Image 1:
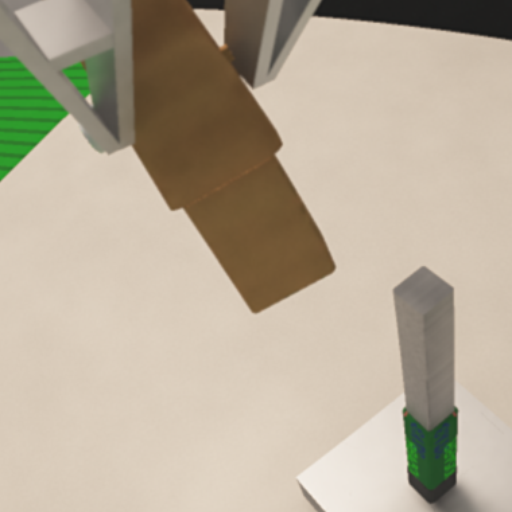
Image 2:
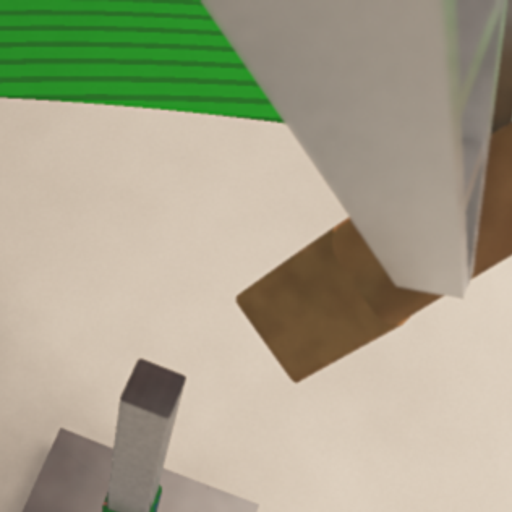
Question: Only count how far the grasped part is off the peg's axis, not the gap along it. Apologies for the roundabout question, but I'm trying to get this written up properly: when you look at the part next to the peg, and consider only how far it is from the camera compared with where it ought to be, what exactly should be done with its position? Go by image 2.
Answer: Move it closer to the camera

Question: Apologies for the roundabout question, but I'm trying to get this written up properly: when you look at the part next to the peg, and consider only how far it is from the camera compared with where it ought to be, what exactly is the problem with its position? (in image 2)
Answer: It's too far from the camera

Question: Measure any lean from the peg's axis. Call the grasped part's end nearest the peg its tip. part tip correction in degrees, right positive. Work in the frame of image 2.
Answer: 25

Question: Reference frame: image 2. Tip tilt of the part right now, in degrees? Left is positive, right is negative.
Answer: +25°

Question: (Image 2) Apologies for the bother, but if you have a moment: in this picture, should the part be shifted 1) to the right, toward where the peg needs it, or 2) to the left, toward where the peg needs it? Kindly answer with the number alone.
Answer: 2

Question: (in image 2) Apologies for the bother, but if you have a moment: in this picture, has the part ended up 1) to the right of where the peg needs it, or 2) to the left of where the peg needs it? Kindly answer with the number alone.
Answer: 1

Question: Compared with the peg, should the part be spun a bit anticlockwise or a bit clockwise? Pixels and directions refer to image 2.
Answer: anticlockwise

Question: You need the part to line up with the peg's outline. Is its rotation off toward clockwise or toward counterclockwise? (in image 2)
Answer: It's off toward clockwise.

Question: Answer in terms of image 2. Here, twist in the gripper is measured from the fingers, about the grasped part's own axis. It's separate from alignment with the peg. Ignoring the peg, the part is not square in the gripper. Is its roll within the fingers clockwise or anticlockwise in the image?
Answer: Clockwise

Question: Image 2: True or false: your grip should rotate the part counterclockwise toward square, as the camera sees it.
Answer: True
